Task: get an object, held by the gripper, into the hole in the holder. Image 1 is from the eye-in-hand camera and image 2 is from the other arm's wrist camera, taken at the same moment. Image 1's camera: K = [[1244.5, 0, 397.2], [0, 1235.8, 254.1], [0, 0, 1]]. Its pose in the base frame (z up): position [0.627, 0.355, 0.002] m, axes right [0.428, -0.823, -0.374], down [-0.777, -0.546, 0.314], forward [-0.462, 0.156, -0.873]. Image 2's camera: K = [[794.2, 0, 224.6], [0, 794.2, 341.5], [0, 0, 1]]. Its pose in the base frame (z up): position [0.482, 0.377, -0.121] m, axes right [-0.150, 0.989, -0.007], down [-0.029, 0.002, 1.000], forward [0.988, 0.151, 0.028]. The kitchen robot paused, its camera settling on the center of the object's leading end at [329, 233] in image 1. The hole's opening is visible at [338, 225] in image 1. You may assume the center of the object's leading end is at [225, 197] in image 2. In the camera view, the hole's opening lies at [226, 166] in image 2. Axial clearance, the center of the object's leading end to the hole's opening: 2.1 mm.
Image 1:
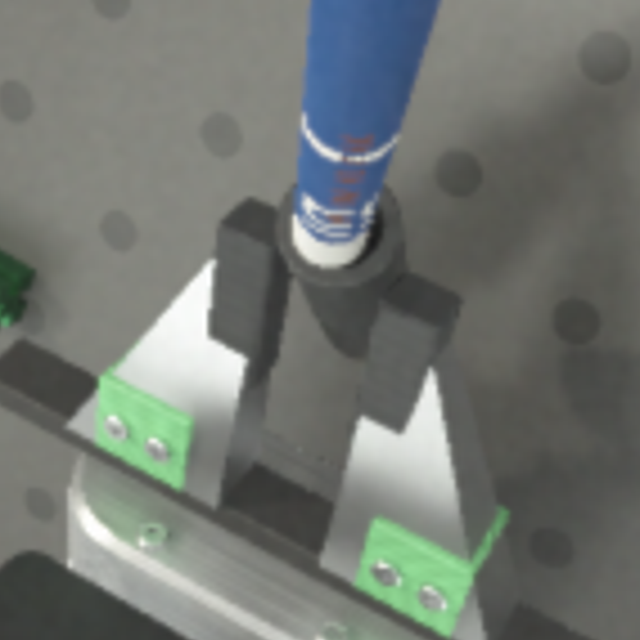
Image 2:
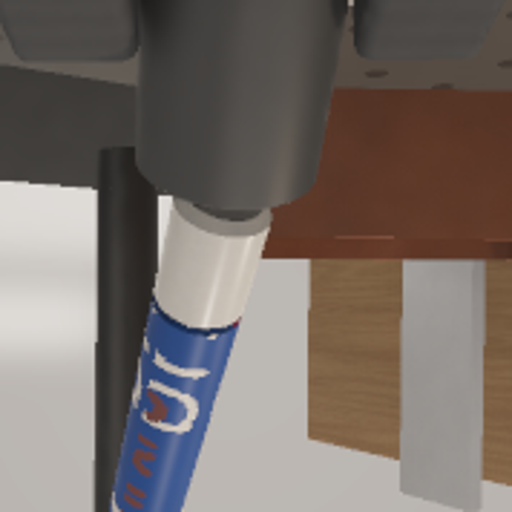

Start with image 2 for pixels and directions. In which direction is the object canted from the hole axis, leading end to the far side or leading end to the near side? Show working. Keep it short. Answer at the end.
Leading end at [225, 197]
30 mm back along its center line: [168, 418]
If it were straight, that would be at [199, 433]
The difference has a component of 9.7 px to the far side
At about 6.3 px/mm, that's 9.7 / 6.3 = 1.5 mm
Its back end leans asin(1.5 / 30) = 3° that way, so its leading end points to the near side
Final answer: near side
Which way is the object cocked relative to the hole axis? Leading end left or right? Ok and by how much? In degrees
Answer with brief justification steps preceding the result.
Leading end at [225, 197]
30 mm back along its center line: [168, 418]
If it were straight, that would be at [199, 433]
The difference has a component of 32.0 px left
At about 8.82 px/mm, that's 32.0 / 8.82 = 3.6 mm
Its back end leans asin(3.6 / 30) = 7° that way, so its leading end points right
Final answer: 7 degrees right
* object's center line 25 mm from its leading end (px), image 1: [340, 176]
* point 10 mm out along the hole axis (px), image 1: [332, 204]
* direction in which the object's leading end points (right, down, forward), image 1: [-0.10, 0.22, 0.97]
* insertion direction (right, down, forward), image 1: [0.03, 0.23, 0.97]
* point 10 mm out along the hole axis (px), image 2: [216, 260]
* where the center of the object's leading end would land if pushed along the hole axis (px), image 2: [227, 176]
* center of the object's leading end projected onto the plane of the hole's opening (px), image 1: [330, 237]
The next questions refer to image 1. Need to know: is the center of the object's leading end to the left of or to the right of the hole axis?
left
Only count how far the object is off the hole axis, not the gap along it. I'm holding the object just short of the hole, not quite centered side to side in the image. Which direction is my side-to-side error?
Leftward.
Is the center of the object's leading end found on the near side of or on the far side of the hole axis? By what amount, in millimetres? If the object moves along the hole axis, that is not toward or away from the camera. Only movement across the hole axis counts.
1.2 mm to the near side
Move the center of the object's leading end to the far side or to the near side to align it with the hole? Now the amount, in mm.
1.2 mm to the far side
